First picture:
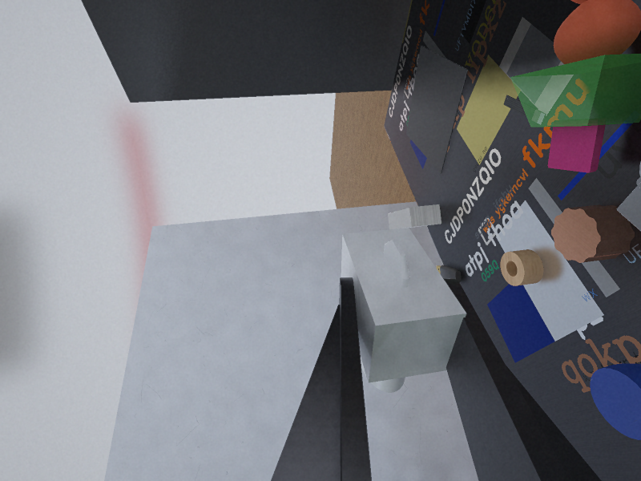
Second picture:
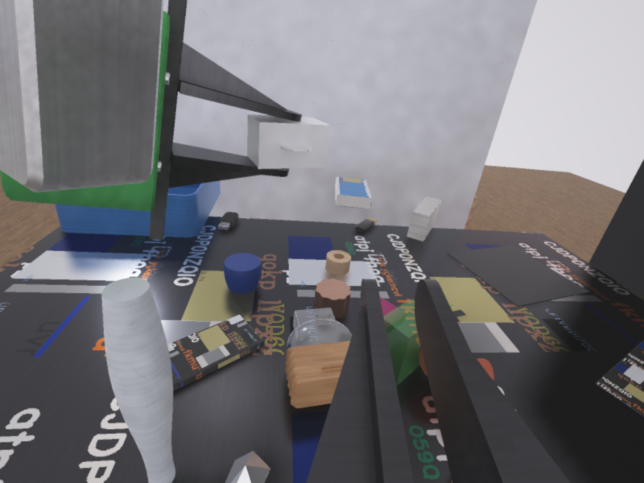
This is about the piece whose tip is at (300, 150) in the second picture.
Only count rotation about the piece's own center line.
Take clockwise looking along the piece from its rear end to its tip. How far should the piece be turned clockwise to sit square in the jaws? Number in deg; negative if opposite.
-10.2
